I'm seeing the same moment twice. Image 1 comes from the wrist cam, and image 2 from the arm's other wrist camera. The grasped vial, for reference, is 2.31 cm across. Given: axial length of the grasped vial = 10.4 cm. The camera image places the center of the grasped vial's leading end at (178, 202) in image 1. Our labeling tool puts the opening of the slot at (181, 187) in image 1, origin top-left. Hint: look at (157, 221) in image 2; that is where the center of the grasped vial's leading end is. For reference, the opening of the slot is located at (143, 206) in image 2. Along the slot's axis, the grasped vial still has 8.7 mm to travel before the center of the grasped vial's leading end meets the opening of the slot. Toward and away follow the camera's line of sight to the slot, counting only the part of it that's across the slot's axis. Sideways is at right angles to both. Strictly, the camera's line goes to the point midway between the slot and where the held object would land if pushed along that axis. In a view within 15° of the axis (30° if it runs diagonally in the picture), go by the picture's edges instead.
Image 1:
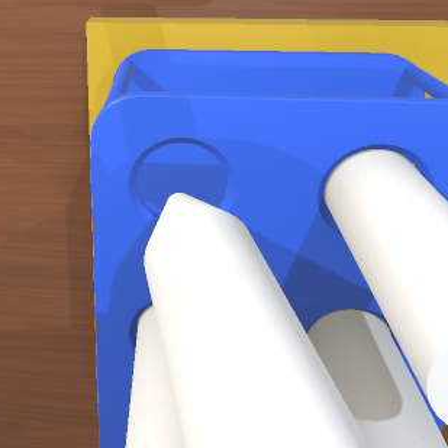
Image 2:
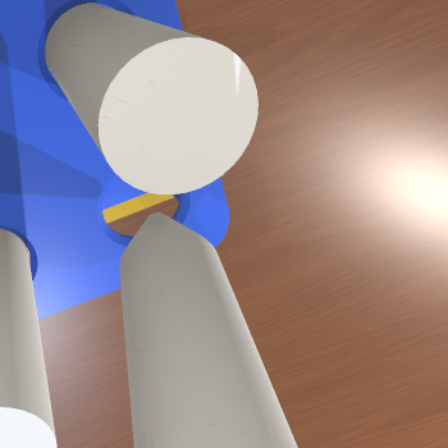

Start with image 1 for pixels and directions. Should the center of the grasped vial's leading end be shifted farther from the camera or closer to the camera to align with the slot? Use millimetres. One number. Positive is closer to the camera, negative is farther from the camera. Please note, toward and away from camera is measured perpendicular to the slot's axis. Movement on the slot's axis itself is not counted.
-0.4

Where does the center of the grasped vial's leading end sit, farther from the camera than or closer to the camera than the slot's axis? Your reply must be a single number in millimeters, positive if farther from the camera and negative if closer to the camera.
-0.4

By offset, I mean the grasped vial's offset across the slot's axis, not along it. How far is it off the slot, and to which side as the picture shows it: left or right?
0.8 mm to the left

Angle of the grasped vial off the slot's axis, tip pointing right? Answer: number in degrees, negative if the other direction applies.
-12

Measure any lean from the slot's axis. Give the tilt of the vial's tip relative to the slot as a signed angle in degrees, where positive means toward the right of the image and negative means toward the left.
-12°

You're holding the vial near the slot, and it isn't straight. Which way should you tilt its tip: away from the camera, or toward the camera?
away

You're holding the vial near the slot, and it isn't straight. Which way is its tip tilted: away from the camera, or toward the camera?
toward

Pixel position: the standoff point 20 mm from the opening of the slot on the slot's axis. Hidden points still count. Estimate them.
(182, 229)

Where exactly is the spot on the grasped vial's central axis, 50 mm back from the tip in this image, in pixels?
(243, 373)

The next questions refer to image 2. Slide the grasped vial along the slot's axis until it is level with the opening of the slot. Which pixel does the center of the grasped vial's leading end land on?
(147, 206)

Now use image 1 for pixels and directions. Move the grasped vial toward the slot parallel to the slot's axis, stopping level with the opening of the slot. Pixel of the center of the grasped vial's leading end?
(178, 186)

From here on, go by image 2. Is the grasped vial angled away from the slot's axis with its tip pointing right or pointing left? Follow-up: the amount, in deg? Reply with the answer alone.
Right, 11 degrees

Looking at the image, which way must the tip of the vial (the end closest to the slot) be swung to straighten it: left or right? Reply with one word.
left
